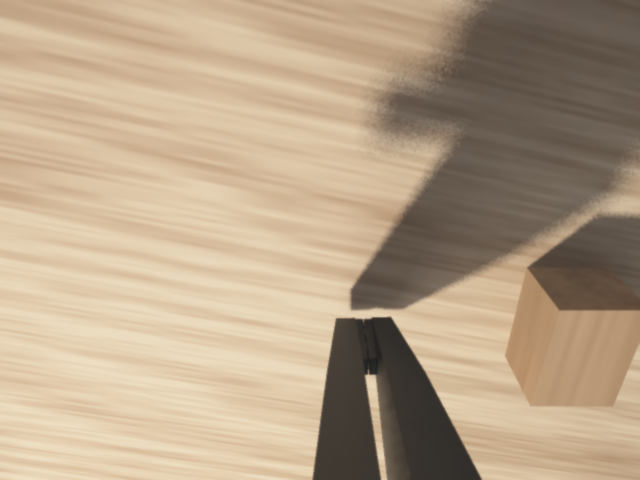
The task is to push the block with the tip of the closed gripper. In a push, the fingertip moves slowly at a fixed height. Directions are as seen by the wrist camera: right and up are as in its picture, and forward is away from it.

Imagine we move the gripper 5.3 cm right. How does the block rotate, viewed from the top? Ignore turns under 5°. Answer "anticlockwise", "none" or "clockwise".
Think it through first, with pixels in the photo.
The push goes from [363, 325] to [541, 326].
In the photo, it goes mostly right.
The center of mass is at [569, 336]. Projected to the push's height, it's at [561, 326].
The push's line passes through the center of mass.
Pushing right, through the center of mass, slides it with almost no turn.
Answer: none
